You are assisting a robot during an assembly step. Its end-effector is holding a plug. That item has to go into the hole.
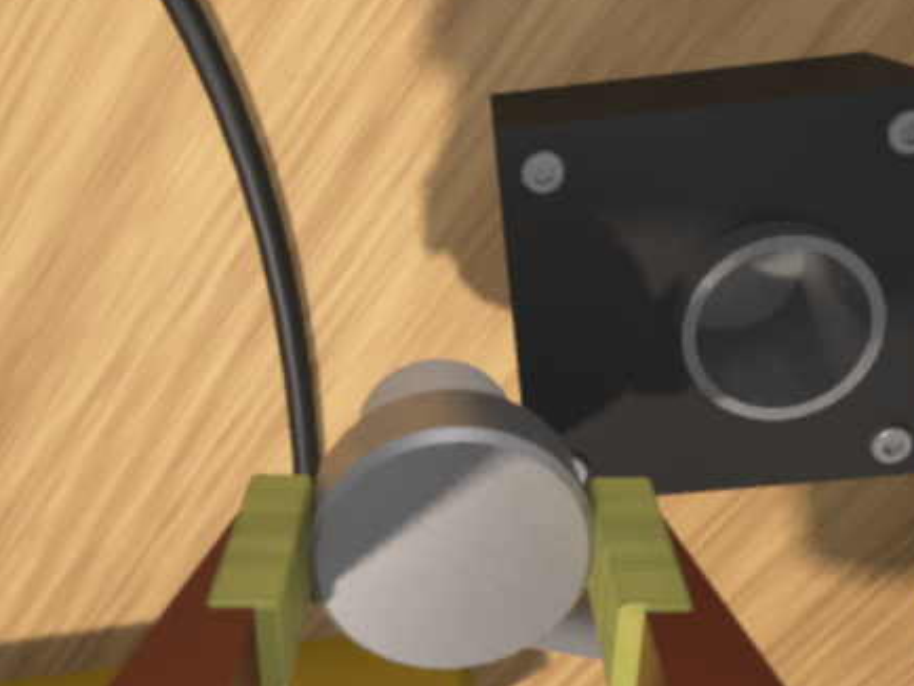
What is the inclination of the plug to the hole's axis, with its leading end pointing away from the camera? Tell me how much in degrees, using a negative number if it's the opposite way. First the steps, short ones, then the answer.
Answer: Leading end at [436, 429]
20 mm back along its center line: [448, 522]
If it were straight, that would be at [428, 521]
The difference has a component of 6.9 px farther from the camera
At about 8.17 px/mm, that's 6.9 / 8.17 = 0.8 mm
Its rear end leans asin(0.8 / 20) = 2° that way, so its leading end points closer to the camera
Answer: -2
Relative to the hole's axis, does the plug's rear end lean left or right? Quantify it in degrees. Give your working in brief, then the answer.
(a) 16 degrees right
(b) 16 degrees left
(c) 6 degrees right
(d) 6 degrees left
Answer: Leading end at [436, 429]
20 mm back along its center line: [448, 522]
If it were straight, that would be at [428, 521]
The difference has a component of 18.4 px right
At about 9.23 px/mm, that's 18.4 / 9.23 = 2.0 mm
Its rear end leans asin(2.0 / 20) = 6° that way, so its leading end points left
Answer: c
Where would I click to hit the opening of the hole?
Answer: [783, 331]
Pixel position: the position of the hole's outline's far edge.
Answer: [798, 405]
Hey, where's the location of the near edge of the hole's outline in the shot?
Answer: [766, 252]
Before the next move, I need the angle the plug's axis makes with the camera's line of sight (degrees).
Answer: 30
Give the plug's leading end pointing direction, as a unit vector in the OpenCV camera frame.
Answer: [-0.09, -0.37, 0.92]
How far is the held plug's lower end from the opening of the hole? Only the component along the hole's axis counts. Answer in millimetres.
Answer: 2.1 mm
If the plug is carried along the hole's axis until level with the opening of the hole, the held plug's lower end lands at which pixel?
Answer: [436, 421]
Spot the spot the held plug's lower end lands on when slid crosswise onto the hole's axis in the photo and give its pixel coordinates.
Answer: [788, 337]
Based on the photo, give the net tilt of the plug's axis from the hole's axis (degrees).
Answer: 6
